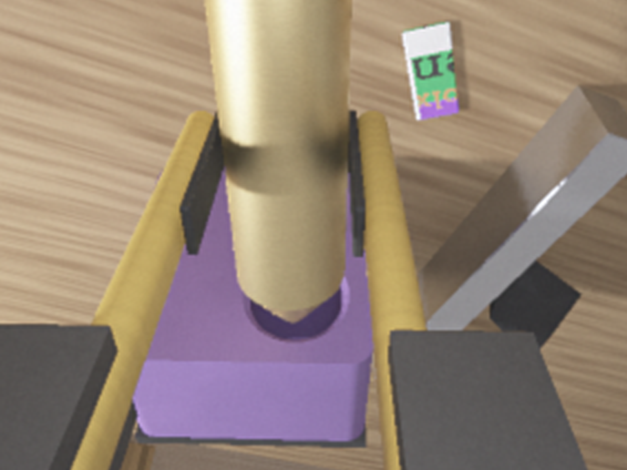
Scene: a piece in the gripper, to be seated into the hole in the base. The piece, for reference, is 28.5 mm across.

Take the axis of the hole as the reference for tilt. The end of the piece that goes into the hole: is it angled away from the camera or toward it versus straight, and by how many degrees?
Toward the camera, 8.6°
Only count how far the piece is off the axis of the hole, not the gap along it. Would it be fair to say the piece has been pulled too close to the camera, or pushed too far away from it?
pulled
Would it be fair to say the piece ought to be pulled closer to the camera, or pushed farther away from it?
pushed
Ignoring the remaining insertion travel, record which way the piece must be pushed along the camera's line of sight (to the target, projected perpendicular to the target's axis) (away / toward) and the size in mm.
Away, 13 mm
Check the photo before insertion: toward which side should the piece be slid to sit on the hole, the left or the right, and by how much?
The right, 1 mm
